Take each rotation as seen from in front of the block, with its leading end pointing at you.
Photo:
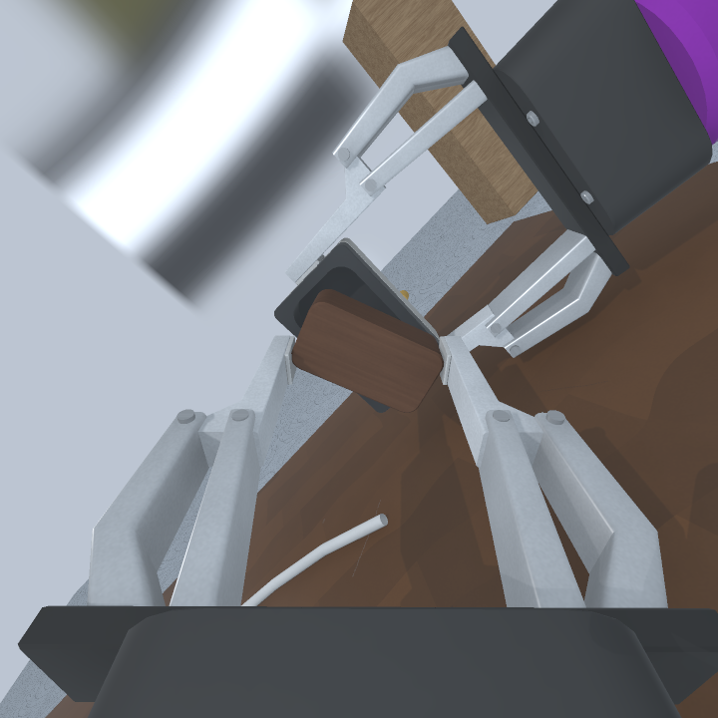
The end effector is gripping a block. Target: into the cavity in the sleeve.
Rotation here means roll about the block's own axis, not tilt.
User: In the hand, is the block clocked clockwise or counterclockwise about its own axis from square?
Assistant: Counterclockwise
